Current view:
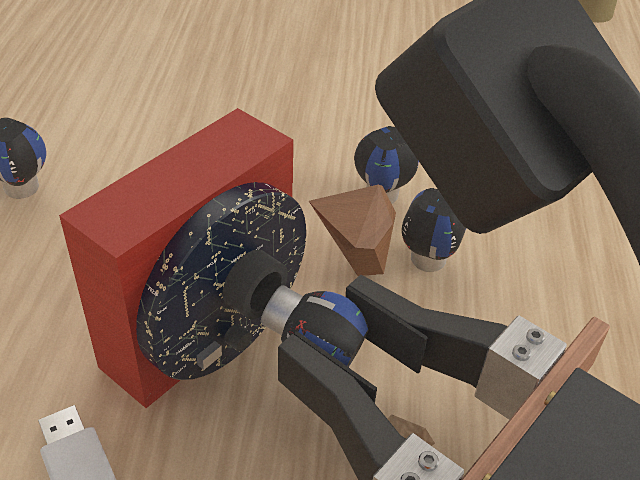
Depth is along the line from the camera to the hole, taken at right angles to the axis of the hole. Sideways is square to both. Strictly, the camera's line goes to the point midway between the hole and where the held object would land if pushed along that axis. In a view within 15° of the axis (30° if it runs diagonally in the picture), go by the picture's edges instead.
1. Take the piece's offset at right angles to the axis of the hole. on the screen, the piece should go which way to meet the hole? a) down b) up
b

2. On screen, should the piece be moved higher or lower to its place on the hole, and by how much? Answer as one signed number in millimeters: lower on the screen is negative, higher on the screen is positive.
+2.2 mm

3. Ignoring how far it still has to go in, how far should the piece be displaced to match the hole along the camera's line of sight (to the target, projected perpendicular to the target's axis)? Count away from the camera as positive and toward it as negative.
-4.2 mm

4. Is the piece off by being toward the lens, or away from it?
Away from the lens, 4.2 mm.

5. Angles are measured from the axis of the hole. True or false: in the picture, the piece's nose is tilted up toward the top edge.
False

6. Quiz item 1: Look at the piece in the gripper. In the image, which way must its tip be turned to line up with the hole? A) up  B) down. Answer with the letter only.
A

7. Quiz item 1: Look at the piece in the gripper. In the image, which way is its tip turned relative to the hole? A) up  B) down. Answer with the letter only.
B

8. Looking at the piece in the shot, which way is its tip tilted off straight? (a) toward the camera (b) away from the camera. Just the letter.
a

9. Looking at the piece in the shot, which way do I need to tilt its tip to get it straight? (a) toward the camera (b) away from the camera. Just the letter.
b
